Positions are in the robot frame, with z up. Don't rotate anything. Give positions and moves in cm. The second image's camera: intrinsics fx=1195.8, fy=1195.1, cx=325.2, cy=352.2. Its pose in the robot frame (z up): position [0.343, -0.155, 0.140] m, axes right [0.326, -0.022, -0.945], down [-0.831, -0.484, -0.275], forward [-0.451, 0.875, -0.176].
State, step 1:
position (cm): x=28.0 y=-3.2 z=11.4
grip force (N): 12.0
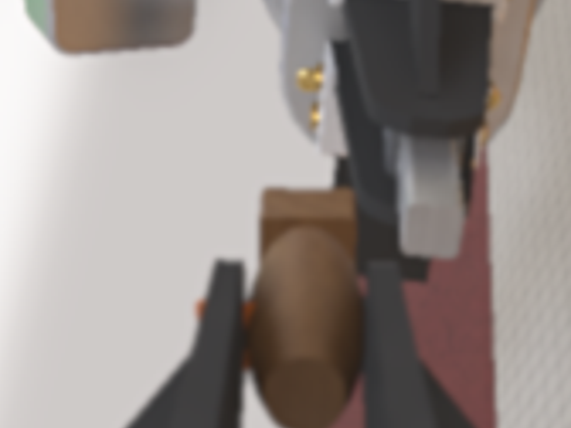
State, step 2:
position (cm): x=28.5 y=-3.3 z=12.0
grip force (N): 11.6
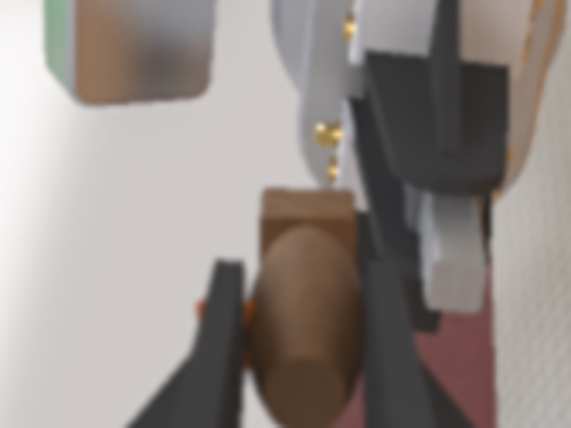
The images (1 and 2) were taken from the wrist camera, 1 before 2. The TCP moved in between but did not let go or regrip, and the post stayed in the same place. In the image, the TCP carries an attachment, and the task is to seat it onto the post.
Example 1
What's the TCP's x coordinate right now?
28.5 cm
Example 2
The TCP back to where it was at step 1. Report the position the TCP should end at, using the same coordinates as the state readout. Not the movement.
x=28.0 y=-3.2 z=11.4
